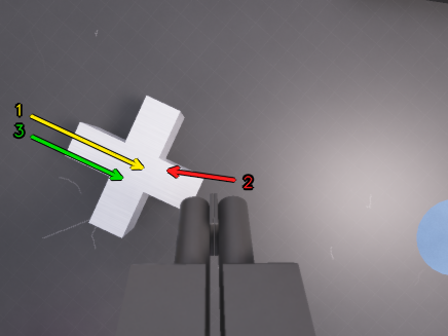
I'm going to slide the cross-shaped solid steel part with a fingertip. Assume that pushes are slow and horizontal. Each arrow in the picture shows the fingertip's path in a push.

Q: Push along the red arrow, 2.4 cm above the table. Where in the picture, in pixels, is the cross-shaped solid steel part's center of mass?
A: (139, 166)

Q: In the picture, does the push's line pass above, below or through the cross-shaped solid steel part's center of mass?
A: Through it

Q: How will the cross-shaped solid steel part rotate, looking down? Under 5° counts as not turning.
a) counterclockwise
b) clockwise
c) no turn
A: c
